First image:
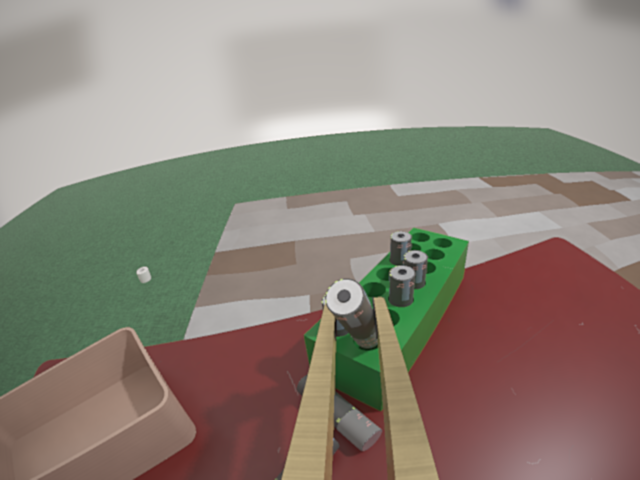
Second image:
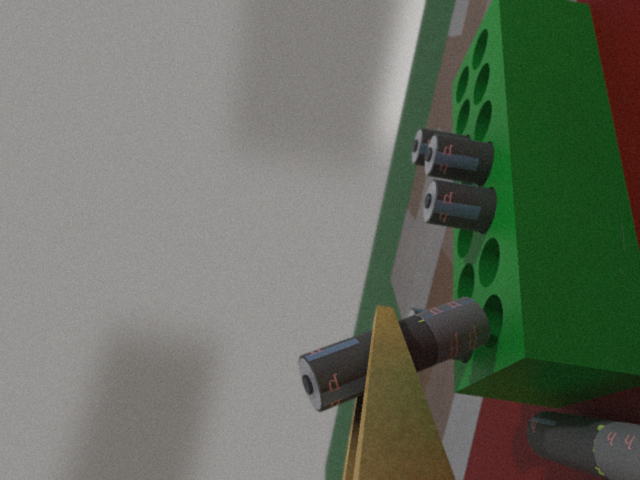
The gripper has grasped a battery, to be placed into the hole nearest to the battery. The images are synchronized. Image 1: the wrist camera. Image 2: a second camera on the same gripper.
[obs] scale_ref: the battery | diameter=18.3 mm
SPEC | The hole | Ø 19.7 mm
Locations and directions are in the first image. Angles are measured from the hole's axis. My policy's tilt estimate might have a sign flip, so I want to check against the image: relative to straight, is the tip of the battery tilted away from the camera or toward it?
The tip is tilted away from the camera.

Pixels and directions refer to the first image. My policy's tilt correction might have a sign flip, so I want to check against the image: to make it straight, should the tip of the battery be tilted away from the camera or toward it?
The tip should be tilted toward the camera.

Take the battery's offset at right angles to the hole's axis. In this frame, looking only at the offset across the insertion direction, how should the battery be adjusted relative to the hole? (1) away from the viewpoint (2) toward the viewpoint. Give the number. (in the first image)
1

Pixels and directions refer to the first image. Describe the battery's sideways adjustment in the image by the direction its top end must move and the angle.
Right, 9°

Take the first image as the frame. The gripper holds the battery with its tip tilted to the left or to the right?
The tip is tilted to the right.

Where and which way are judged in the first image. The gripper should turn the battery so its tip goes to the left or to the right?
So the tip goes to the left.
